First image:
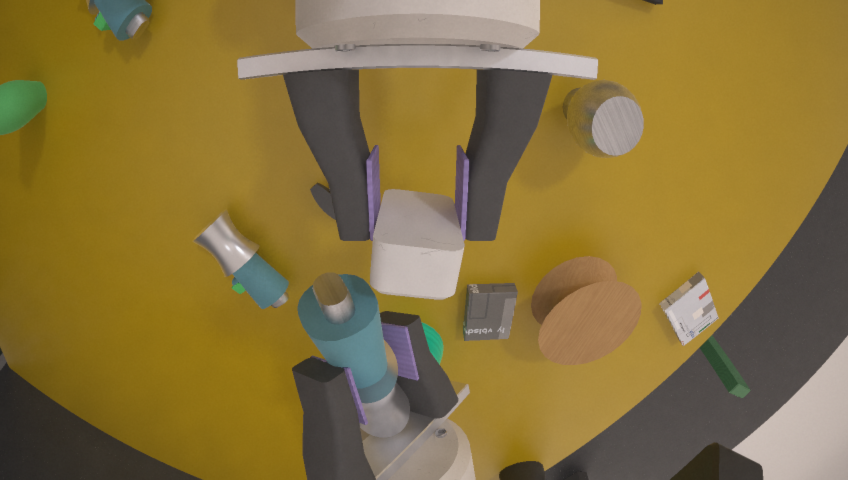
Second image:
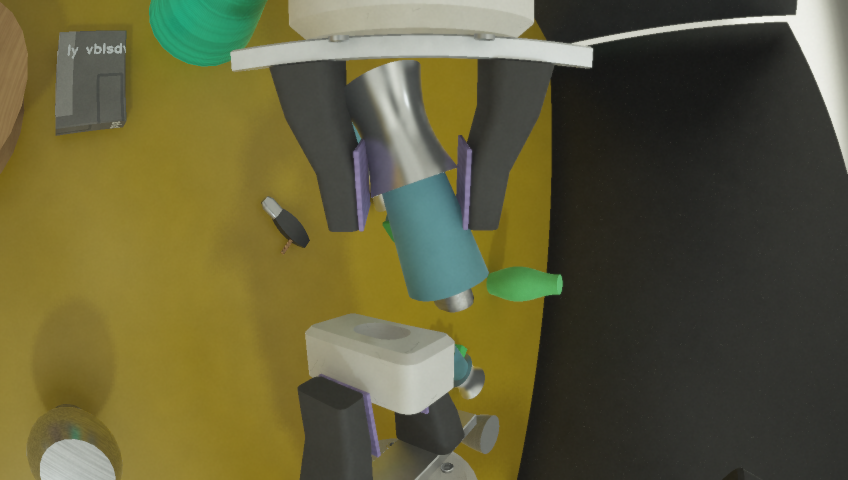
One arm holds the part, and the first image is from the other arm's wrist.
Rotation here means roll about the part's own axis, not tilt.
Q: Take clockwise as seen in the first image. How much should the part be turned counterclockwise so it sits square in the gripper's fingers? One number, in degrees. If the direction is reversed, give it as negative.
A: 26
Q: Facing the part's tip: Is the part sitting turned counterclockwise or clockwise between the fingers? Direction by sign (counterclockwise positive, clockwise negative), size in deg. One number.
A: -26
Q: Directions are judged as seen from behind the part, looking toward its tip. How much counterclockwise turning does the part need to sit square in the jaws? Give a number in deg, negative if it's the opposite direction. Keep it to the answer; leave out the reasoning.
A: -26
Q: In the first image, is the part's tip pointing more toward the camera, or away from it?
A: Toward
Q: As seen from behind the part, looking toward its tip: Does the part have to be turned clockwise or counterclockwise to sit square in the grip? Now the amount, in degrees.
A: Clockwise, 26°
